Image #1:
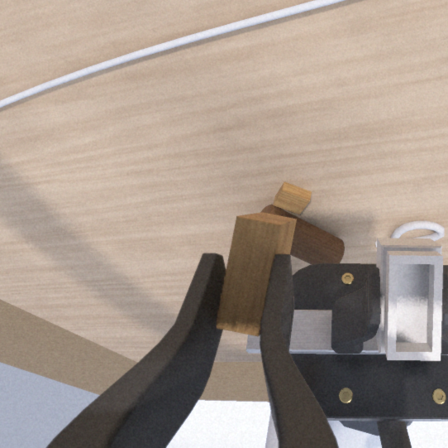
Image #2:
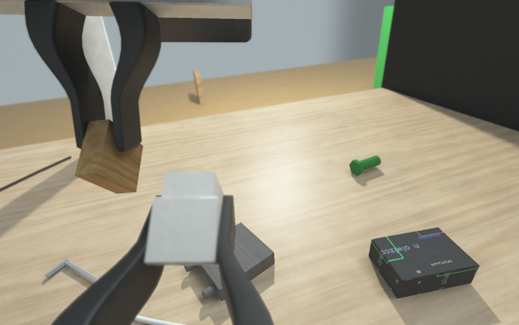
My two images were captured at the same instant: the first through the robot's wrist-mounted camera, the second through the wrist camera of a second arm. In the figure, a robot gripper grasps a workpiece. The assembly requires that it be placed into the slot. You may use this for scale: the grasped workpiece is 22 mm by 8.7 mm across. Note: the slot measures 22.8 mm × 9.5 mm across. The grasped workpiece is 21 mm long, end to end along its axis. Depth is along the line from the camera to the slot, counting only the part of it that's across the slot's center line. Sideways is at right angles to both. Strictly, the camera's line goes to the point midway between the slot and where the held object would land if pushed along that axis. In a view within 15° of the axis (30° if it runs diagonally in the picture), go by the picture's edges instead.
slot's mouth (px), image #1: (415, 308)
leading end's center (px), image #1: (270, 259)
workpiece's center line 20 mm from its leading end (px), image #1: (249, 275)
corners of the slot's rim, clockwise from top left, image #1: (397, 263), (434, 264), (432, 352), (395, 351)
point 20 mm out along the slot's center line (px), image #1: (431, 336)
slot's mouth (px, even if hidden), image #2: (199, 185)
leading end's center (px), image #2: (108, 185)
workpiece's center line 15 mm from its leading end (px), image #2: (115, 148)
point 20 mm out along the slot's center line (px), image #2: (203, 130)
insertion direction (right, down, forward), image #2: [0.01, 0.93, -0.37]
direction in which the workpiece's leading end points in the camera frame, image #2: [0.04, 0.92, -0.39]
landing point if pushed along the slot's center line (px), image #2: (106, 195)
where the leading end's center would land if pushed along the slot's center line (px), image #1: (273, 256)
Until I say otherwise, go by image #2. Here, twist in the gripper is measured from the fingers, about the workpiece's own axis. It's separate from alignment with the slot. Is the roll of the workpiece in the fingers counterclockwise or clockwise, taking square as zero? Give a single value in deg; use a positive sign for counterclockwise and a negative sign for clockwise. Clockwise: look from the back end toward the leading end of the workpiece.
-10
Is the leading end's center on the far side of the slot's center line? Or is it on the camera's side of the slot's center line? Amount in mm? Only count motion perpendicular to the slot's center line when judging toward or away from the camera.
far side, 25 mm
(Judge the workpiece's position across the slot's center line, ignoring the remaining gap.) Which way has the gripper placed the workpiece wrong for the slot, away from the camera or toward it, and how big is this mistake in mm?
Away from the camera, 25 mm.
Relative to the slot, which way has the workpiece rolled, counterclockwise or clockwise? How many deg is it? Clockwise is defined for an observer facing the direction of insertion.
clockwise, 10°
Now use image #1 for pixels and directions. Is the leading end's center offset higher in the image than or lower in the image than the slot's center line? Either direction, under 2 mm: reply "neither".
higher
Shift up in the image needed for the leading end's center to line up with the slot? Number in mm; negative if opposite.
-13
